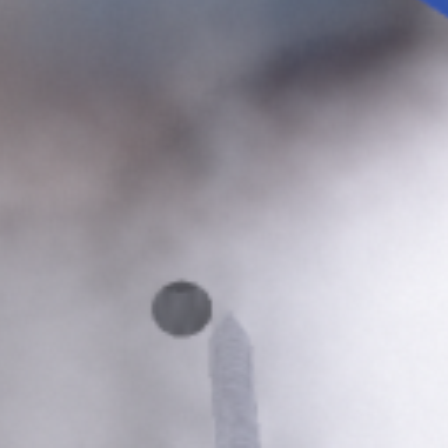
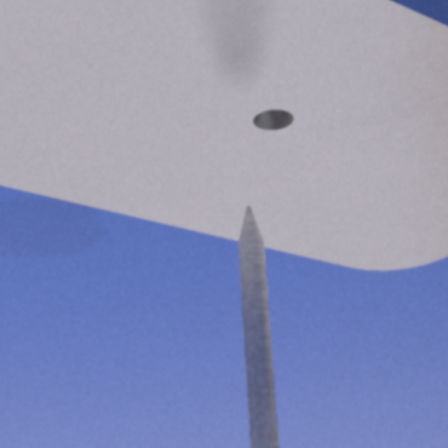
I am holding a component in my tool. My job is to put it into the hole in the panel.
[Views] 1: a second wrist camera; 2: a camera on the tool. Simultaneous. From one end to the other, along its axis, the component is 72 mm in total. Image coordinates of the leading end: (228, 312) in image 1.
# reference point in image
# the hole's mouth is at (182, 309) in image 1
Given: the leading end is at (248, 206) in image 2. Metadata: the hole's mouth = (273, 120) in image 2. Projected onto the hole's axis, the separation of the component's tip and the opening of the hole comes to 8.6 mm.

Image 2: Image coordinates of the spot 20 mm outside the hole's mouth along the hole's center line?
(287, 284)
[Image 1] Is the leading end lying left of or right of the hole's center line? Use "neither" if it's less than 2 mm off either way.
Right
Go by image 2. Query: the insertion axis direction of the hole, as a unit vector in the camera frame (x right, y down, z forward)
[-0.04, -0.84, 0.54]
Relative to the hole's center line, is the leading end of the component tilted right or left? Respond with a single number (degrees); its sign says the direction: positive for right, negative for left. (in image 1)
0
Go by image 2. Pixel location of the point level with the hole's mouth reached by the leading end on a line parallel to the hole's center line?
(244, 141)
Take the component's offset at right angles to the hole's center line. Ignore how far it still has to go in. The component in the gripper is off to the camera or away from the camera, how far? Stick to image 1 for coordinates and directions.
To the camera, 5 mm.
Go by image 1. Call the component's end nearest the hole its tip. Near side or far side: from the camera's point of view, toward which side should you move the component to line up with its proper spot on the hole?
Far side
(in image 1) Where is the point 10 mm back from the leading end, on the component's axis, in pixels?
(233, 386)
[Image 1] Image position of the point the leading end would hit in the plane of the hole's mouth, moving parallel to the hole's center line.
(223, 251)
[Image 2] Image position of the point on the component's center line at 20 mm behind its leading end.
(260, 385)
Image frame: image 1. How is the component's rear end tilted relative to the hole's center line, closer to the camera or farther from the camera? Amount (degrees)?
Closer, 4 degrees
